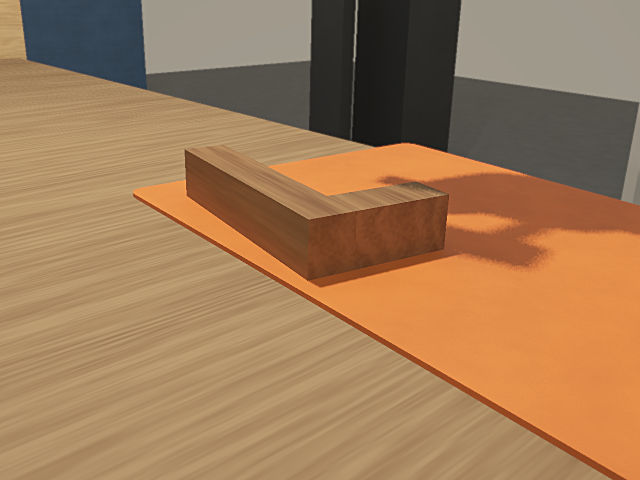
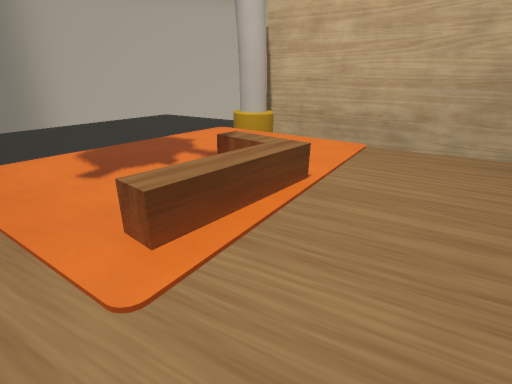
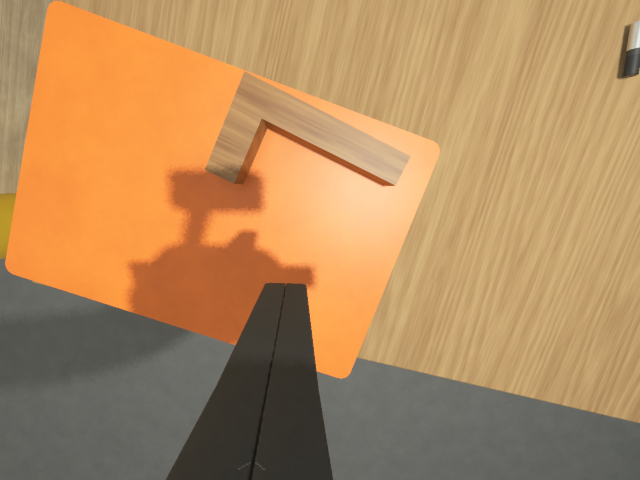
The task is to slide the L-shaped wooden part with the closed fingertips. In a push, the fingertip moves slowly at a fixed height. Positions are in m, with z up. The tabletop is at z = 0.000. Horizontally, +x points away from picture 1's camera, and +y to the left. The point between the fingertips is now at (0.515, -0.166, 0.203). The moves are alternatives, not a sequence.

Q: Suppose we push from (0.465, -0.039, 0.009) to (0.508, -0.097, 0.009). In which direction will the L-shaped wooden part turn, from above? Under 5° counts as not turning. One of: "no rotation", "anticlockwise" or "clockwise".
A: clockwise

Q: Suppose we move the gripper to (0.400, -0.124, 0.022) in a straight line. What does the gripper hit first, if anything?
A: The L-shaped wooden part

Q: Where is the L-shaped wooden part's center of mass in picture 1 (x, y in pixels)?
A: (292, 207)

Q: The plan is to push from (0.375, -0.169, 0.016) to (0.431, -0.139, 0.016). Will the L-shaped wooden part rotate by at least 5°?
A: No

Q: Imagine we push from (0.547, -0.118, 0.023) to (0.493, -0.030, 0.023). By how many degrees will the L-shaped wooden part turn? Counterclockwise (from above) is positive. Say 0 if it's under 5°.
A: 25

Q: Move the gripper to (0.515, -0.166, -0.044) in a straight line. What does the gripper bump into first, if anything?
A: The table

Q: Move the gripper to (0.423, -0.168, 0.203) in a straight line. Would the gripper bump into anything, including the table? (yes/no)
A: no

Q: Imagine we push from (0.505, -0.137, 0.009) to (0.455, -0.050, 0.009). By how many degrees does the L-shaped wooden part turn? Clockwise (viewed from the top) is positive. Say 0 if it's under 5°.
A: -36

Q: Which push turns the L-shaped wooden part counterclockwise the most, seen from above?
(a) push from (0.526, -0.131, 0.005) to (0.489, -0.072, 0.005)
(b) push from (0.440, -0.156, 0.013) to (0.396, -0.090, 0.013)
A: (a)

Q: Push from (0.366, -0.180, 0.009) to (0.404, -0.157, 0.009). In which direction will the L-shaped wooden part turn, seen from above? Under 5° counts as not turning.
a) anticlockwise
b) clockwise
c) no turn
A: c

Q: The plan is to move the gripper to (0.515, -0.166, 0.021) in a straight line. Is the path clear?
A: Yes

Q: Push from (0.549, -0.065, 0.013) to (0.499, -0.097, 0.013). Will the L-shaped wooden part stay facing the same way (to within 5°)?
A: Yes.
